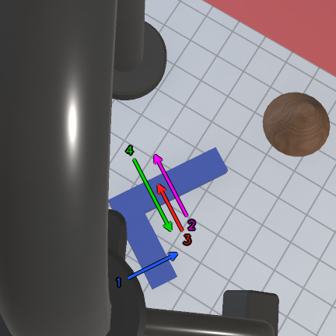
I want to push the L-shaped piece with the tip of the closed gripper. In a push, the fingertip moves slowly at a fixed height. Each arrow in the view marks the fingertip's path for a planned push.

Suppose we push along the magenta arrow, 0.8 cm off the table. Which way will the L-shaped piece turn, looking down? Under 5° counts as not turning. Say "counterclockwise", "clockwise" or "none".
counterclockwise

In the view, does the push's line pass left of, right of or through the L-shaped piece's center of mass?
Right of it

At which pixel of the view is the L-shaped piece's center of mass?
(160, 209)

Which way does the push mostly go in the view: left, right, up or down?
up

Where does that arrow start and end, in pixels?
From (186, 215) to (155, 155)
